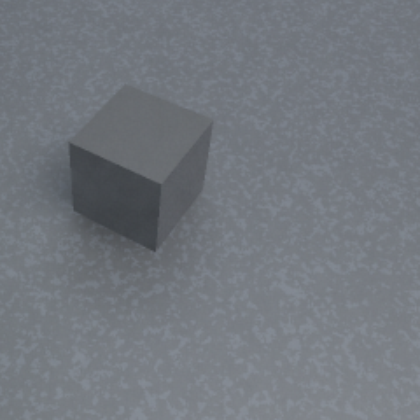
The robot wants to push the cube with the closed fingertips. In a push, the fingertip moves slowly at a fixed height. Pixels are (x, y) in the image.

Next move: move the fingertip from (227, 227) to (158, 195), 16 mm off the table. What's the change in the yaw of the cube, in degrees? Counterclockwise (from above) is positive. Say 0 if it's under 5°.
-36
